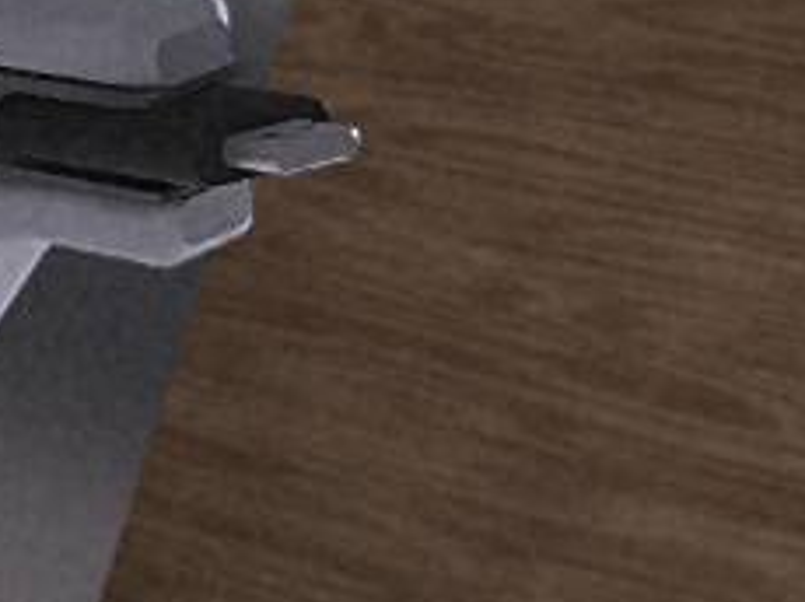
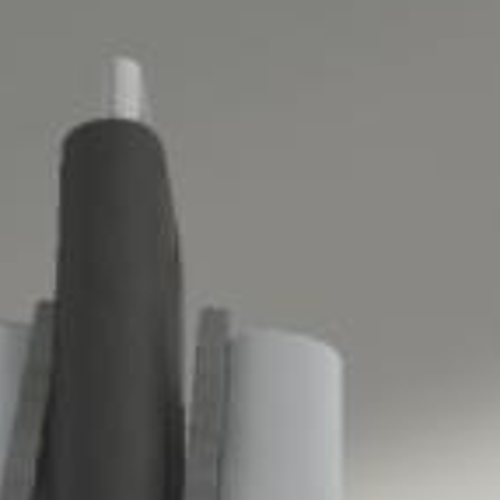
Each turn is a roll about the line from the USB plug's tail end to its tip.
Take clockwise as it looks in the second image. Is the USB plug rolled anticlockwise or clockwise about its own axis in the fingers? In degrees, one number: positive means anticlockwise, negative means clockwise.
4.1
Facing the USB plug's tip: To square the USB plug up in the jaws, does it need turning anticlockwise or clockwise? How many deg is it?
4.1° anticlockwise
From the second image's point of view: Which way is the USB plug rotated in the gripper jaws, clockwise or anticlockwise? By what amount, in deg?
4.1° anticlockwise
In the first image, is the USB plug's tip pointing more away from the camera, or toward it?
Toward
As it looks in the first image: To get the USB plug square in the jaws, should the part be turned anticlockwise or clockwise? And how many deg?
4.1° anticlockwise
